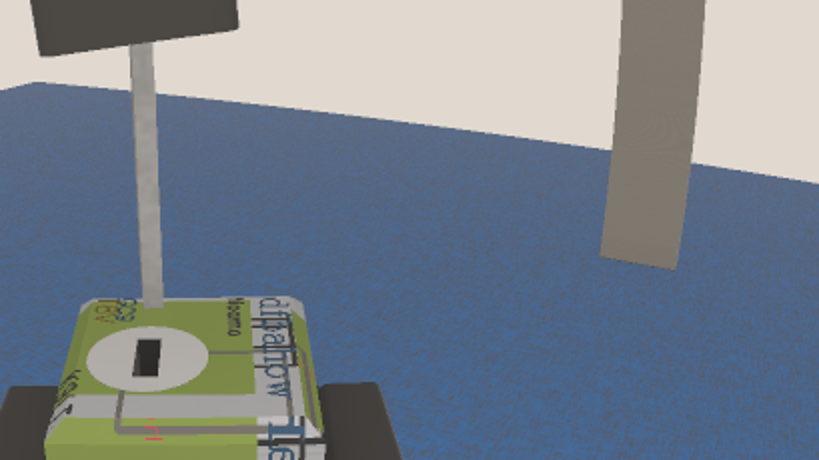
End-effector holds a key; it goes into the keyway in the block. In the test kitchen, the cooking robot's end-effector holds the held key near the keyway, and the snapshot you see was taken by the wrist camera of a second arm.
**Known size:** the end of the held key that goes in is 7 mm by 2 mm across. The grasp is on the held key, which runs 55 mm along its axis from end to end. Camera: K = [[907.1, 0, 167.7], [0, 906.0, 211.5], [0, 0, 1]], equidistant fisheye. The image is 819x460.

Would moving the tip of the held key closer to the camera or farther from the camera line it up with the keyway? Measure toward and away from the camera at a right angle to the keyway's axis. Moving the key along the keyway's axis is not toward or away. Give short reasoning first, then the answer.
Leading end at (152, 303), keyway at (147, 357)
Gap along the axis ≈ 5.9 mm
Pushed straight in, it lands at (155, 351)
Its miss has a component of 5.2 px farther from the camera
Scale that way ≈ 4.95 px/mm
Offset = 5.2 / 4.95 = 1.1 mm
Answer: closer
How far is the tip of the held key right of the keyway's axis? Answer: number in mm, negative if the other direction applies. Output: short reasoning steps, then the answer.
Leading end at (152, 303), keyway at (147, 357)
Gap along the axis ≈ 5.9 mm
Pushed straight in, it lands at (155, 351)
Its miss has a component of 8.6 px right
Scale that way ≈ 9.37 px/mm
Offset = 8.6 / 9.37 = 0.9 mm
Answer: 0.9
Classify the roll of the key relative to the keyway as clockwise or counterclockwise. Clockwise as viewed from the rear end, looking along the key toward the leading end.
counterclockwise
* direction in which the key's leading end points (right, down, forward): [0.04, 0.93, 0.36]
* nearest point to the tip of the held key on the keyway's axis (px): (144, 309)
